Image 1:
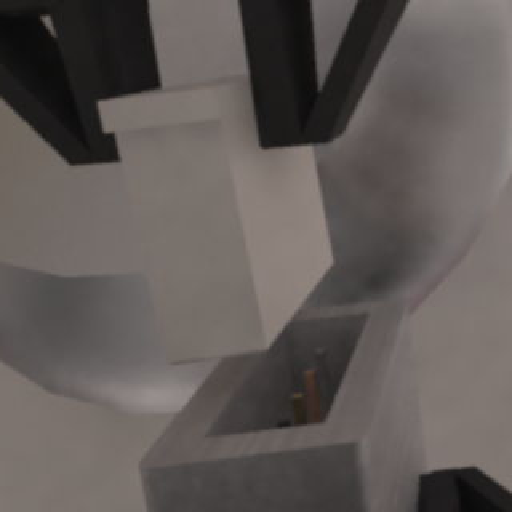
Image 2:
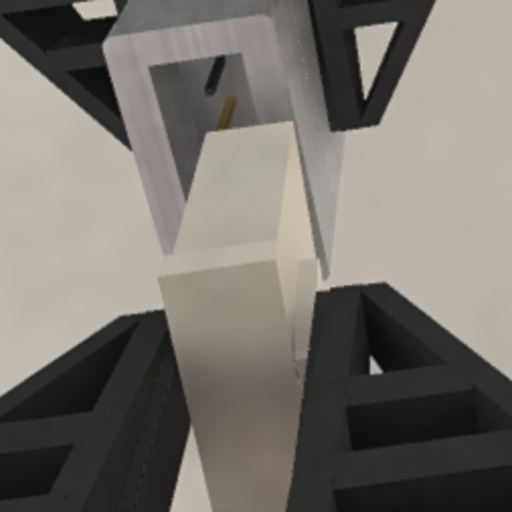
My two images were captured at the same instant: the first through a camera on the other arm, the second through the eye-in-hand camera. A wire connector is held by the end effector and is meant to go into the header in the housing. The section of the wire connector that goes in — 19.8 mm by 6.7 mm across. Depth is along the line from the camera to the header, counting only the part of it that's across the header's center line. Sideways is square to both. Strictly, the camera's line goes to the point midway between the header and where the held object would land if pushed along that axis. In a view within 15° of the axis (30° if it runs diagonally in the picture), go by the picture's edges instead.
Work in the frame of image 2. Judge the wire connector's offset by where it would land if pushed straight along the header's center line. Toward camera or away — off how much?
3 mm away from the camera.
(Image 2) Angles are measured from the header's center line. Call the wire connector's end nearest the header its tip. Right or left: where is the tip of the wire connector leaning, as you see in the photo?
left
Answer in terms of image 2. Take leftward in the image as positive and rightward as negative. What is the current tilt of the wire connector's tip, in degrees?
2.0°
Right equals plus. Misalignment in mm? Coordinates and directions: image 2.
5 mm
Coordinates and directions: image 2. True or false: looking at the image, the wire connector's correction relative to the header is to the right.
False
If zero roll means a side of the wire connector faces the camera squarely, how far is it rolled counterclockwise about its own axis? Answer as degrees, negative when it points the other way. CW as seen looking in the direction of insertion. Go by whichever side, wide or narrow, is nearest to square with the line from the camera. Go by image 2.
15.4
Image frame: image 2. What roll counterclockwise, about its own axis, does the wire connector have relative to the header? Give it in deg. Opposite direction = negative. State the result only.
-2.5
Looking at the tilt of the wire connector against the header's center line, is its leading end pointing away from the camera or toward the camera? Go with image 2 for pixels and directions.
away
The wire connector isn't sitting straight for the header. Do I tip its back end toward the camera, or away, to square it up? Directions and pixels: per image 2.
Away
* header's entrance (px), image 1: (301, 364)
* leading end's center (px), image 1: (263, 308)
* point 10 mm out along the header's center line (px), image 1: (282, 236)
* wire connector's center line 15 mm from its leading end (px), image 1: (226, 123)
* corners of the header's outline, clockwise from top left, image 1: (283, 322), (370, 312), (325, 422), (203, 438)
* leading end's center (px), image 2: (269, 228)
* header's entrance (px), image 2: (222, 166)
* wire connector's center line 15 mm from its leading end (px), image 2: (249, 364)
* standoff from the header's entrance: 3 mm
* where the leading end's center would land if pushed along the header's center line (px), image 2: (274, 204)
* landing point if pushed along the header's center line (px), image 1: (269, 347)
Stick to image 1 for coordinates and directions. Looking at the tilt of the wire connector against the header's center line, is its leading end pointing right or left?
right
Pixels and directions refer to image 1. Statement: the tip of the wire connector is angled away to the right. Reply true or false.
true
